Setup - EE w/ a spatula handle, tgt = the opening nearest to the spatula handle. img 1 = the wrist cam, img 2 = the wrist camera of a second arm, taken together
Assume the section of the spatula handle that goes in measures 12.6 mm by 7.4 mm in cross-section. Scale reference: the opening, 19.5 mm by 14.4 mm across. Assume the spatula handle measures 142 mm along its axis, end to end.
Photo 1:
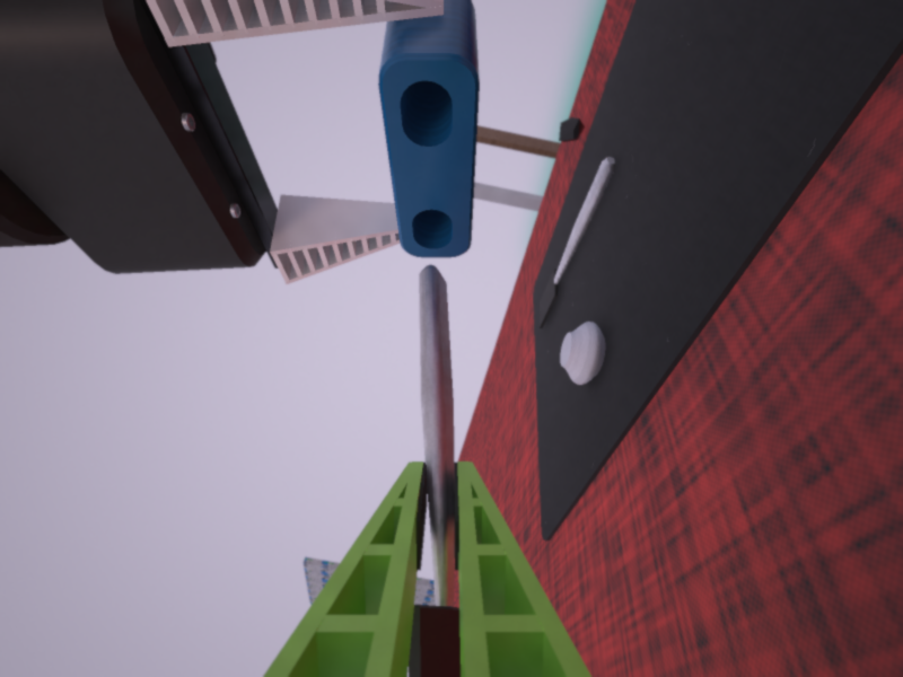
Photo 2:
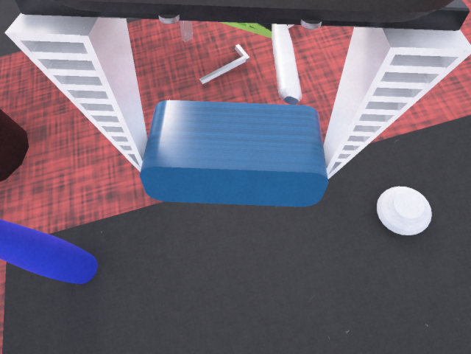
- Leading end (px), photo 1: (432, 271)
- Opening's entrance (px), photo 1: (432, 230)
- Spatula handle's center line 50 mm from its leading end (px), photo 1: (437, 400)
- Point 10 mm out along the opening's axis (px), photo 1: (431, 251)
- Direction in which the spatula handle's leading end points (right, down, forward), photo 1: [-0.05, -0.83, 0.55]
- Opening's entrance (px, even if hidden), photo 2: (282, 122)
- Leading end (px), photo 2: (291, 100)
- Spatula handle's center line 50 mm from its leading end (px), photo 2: (282, 43)
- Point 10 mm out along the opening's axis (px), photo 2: (281, 107)
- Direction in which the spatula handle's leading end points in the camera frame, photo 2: [0.00, 0.81, -0.59]
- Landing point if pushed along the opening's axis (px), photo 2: (293, 123)
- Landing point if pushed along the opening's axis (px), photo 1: (433, 240)
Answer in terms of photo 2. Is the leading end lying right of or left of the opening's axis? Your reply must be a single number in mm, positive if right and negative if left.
4.9
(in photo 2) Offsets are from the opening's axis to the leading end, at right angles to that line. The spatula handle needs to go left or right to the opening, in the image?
Left
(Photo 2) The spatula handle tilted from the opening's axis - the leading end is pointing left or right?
Right
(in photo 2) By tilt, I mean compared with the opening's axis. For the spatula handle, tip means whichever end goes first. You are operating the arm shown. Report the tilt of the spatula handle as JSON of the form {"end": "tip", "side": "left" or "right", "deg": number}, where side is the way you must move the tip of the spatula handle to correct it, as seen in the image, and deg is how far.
{"end": "tip", "side": "left", "deg": 2.5}
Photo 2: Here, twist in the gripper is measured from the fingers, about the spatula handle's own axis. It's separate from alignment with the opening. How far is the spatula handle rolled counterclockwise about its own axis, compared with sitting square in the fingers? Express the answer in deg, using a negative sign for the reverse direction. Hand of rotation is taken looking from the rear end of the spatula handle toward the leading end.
24.3
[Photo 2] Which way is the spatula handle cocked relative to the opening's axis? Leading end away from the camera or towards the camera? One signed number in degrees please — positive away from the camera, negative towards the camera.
-2.5
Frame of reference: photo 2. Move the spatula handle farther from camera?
No
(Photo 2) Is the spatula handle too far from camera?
Yes
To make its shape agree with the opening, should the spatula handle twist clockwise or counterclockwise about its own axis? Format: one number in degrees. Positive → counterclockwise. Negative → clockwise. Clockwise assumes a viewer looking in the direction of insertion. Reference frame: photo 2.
-24.2
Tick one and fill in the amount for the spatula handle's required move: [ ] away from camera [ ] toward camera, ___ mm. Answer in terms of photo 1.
Toward camera, 5.0 mm
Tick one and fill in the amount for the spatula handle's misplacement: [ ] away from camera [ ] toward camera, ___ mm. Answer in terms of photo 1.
Away from camera, 5.0 mm
